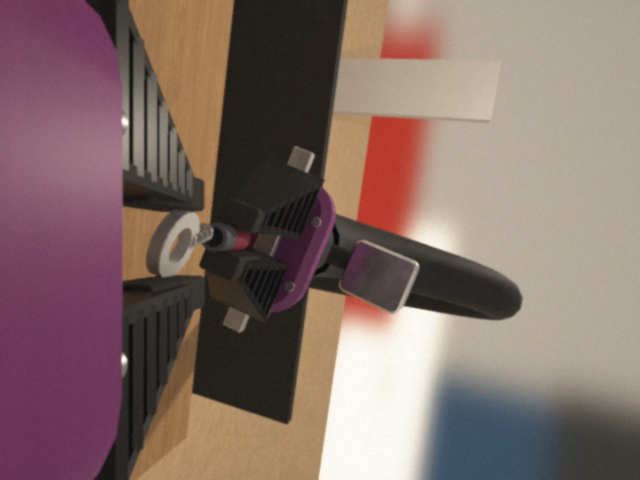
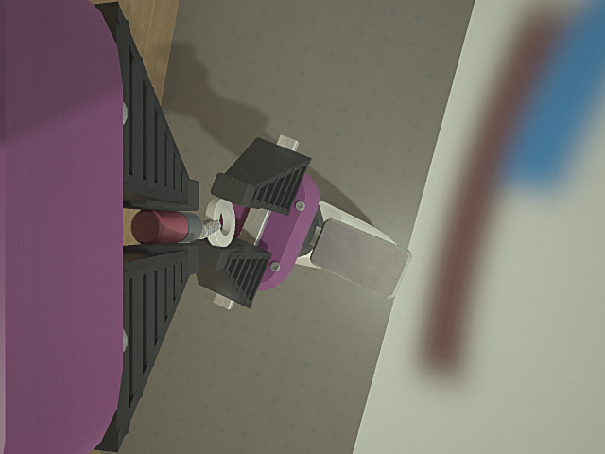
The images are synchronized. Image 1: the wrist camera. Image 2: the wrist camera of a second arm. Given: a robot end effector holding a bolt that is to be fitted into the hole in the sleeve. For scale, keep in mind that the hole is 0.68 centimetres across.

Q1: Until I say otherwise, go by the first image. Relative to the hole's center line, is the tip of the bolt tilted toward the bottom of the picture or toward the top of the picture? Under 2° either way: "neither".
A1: Up

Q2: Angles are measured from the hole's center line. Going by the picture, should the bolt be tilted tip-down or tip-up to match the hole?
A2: tip-down

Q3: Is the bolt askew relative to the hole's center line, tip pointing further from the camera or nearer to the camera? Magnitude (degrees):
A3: Nearer, 0.5°

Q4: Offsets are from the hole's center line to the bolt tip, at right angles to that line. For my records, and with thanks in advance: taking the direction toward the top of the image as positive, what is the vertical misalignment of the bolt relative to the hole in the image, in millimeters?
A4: +1.5 mm

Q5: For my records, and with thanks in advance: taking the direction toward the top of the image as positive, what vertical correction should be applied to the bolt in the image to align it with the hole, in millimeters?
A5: -1.5 mm

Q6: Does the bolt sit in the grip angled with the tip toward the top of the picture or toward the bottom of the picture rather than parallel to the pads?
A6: Up

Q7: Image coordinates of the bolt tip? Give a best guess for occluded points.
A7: [204, 231]

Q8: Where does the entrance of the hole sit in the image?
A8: [213, 237]

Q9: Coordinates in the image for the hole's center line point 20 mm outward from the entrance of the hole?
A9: [183, 236]

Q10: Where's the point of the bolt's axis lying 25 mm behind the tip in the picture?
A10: [159, 249]

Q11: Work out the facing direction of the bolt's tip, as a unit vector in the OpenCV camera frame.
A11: [0.17, -0.20, 0.97]

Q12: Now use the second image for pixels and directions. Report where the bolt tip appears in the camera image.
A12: [198, 231]

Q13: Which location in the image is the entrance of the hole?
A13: [188, 226]

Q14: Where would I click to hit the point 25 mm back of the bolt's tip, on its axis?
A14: [228, 218]

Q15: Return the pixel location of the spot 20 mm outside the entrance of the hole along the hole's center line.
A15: [213, 226]

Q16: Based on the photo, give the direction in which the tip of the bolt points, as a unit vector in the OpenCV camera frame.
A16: [-0.23, 0.20, -0.95]

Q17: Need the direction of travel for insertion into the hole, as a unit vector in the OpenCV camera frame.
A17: [-0.17, 0.00, -0.99]

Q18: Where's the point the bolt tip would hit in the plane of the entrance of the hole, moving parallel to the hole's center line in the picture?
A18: [188, 231]

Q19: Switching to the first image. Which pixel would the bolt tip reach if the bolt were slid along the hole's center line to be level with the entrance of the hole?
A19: [215, 232]
